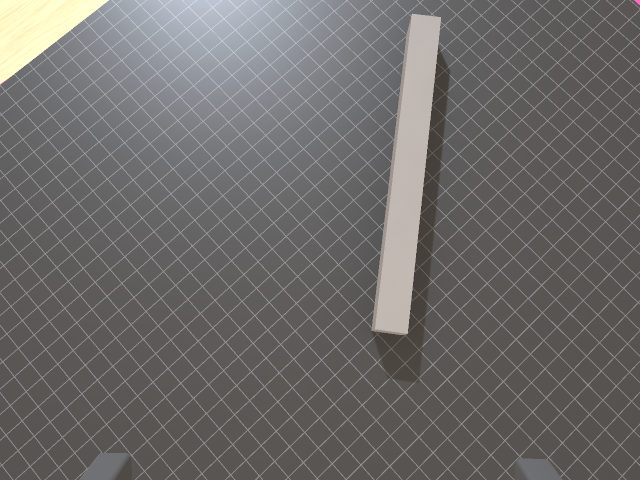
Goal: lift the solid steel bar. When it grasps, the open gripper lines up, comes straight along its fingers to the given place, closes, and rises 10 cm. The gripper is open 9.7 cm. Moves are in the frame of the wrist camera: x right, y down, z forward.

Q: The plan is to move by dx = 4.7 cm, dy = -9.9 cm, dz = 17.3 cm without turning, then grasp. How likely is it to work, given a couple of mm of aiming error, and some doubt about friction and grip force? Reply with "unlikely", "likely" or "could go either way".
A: likely

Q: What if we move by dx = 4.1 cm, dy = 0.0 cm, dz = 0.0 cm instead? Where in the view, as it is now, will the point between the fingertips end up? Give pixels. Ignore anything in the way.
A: [484, 477]
